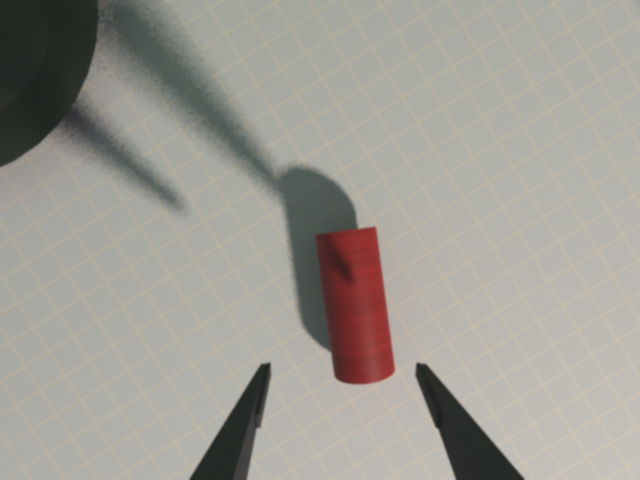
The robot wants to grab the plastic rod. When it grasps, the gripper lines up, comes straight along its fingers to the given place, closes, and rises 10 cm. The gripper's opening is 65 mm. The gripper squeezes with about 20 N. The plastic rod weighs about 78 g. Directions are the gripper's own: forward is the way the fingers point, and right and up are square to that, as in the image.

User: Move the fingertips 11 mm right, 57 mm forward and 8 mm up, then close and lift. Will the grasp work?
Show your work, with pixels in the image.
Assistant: Open fingertips: [302, 297] and [410, 298]
Their height above the table: 16 mm
Way in: clear.
The fingers overlap it by 22 mm from their tips.
Width at the pads: 36 mm
Once gripped, the pads press on it about 5° from head-on.
Weight: about 78 g
Center of mass: [354, 301]
The pads can hold that.
Answer: Yes.

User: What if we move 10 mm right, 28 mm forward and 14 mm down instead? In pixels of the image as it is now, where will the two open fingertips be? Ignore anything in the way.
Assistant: [297, 357] and [418, 357]

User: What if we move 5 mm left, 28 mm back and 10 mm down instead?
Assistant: [250, 435] and [418, 435]

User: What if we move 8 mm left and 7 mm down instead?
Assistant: [253, 382] and [396, 382]

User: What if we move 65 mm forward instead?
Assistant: [285, 303] and [389, 303]
